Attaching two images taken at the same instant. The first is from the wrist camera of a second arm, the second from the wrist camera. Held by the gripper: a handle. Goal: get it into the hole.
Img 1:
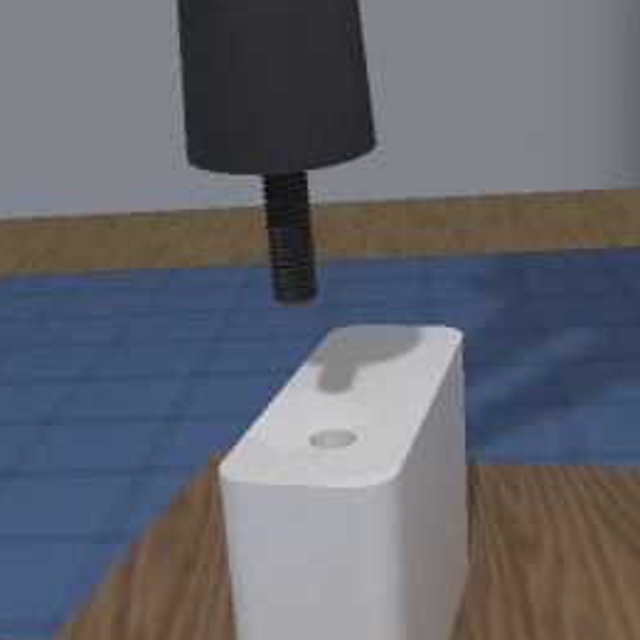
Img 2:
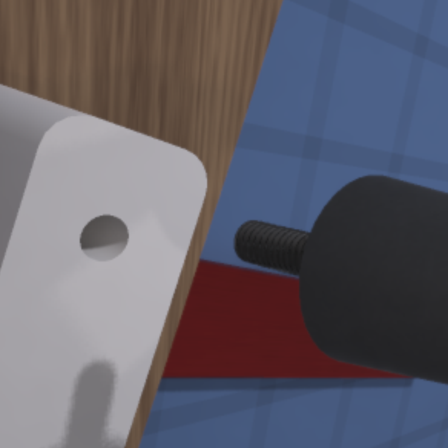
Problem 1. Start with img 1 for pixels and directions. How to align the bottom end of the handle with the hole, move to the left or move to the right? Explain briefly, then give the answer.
Tip at x=295, y=296, hole at x=332, y=439
Gap along the axis ≈ 23.3 mm
Pushed straight in, it lands at x=308, y=458
Its miss has a component of 25.7 px to the left
Scale that way ≈ 7.04 px/mm
Offset = 25.7 / 7.04 = 3.7 mm
=> right
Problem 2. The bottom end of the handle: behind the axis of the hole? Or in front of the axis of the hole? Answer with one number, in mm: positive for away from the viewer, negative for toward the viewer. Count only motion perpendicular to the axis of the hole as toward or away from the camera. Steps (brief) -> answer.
Img 1: tip at x=295, y=296, hole at x=332, y=439
Img 2: tip at x=250, y=241, hole at x=105, y=238
Let g be the gap along the axis, d the offset away from img 1's camera, and s the offset to the right in img 1
s ≈ -3.6 mm
In img 1 it looks 19.2 mm out along the axis: 0.92 g + 0.38 d = 19.2
In img 2 it looks -7.2 mm across the axis (down is positive): 0.88 d + 0.47 s = -7.2
Solving: g = 23.5 mm, d = -6.3 mm
=> -6.3
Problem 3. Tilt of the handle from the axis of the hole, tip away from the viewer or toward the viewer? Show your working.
If it were straight, the handle would be seen about 75° from end-on
It's seen about 69° from end-on
Its tail end leans 75 - 69 = 6° toward the viewer, so its tip points away from the viewer
=> away
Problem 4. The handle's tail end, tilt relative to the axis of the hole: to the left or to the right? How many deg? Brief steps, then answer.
Tip at x=295, y=296
30 mm back along its center line: x=273, y=64
If it were straight, that would be at x=277, y=61
The difference has a component of 3.3 px to the left
At about 8.21 px/mm, that's 3.3 / 8.21 = 0.4 mm
Its tail end leans asin(0.4 / 30) = 1° that way, so its tip points to the right
=> left, 1°
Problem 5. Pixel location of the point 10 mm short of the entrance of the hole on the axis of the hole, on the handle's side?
x=328, y=373
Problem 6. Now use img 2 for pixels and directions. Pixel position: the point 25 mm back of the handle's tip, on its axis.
x=405, y=279
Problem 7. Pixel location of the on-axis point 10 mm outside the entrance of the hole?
x=153, y=259
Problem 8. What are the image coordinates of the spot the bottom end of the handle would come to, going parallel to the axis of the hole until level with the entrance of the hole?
x=131, y=194
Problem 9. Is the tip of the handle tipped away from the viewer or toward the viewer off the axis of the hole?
away
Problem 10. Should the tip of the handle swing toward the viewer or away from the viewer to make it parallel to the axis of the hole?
toward
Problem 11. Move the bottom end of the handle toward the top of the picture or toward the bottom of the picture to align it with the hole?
down
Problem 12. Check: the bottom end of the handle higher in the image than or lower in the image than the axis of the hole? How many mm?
higher, 7.2 mm
